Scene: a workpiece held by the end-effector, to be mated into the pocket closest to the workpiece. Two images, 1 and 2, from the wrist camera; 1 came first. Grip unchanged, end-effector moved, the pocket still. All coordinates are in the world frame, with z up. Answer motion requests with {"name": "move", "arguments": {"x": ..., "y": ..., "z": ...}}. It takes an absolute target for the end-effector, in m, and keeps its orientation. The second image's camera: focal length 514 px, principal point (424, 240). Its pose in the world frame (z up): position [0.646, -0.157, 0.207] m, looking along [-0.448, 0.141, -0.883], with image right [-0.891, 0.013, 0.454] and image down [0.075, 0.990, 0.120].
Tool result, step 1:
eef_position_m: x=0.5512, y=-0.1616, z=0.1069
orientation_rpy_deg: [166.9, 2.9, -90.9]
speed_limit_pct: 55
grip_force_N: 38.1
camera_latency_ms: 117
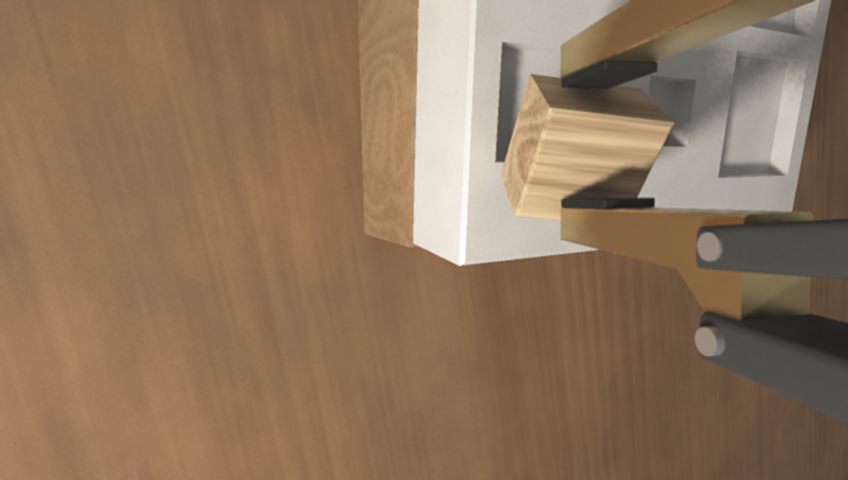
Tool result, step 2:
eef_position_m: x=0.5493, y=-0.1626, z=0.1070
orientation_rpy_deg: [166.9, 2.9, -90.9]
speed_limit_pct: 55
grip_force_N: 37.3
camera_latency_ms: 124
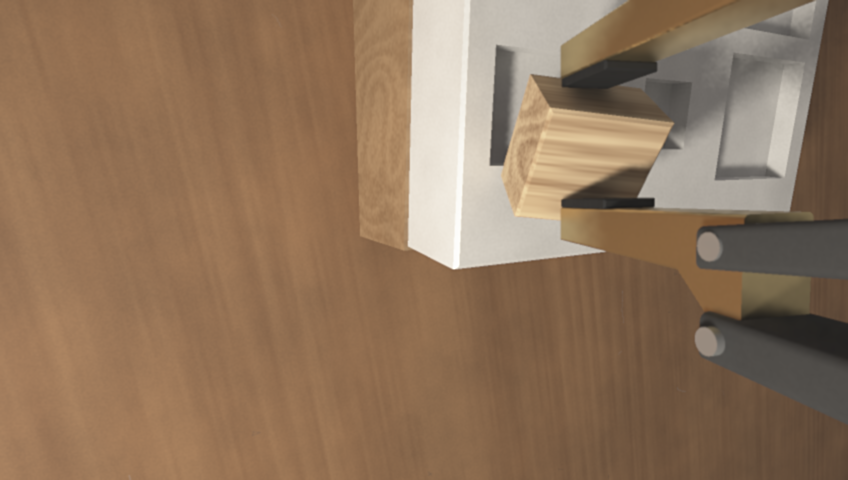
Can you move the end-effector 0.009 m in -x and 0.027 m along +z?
{"name": "move", "arguments": {"x": 0.5403, "y": -0.1626, "z": 0.1340}}
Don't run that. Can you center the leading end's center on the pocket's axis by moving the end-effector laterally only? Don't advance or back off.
{"name": "move", "arguments": {"x": 0.5489, "y": -0.1692, "z": 0.1076}}
